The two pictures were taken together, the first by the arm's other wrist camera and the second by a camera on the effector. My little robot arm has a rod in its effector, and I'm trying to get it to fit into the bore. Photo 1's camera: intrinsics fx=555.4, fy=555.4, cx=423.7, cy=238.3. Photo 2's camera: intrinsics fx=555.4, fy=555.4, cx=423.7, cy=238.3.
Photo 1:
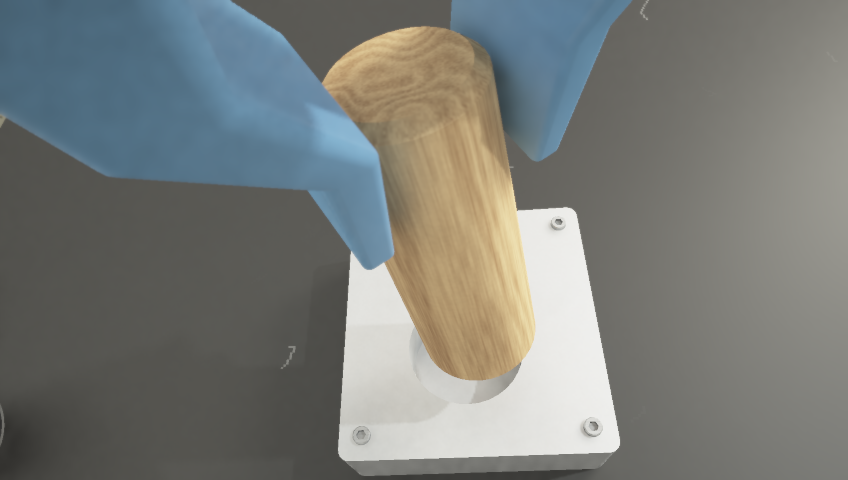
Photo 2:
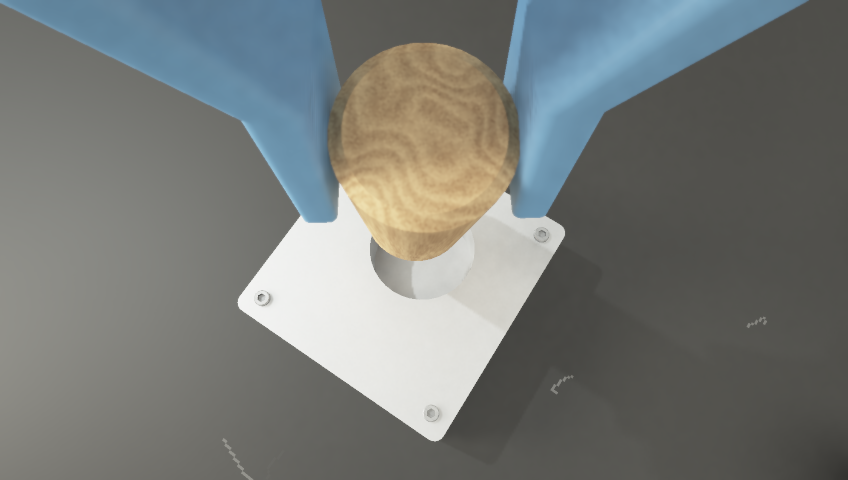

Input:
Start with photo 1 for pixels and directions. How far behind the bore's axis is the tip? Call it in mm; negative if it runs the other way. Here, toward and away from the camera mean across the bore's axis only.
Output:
-3
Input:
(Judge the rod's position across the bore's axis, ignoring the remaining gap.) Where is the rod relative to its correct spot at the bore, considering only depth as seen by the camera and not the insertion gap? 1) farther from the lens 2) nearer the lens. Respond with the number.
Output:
2
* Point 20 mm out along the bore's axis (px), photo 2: [421, 224]
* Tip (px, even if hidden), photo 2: [416, 211]
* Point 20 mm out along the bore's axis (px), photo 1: [462, 314]
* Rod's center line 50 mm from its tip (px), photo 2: [421, 165]
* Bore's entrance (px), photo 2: [422, 247]
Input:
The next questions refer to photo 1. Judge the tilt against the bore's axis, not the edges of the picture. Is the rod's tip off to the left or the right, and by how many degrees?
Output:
The right, 8°
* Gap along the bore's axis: 17 mm
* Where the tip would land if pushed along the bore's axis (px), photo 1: [480, 358]
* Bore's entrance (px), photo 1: [465, 346]
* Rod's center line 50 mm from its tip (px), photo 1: [428, 170]
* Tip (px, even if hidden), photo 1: [479, 332]
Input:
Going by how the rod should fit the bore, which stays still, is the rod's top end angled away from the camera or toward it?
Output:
The top end is angled 8 degrees away from the camera.
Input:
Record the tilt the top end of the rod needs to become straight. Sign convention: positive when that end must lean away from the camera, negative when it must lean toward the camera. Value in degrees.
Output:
-8°
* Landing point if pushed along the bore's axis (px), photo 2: [417, 231]
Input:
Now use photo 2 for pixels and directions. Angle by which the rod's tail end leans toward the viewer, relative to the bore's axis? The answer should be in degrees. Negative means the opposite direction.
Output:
11
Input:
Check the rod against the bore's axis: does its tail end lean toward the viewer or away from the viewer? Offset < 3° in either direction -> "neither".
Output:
Toward
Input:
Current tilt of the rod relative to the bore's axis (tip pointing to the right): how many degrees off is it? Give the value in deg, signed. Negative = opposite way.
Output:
-2
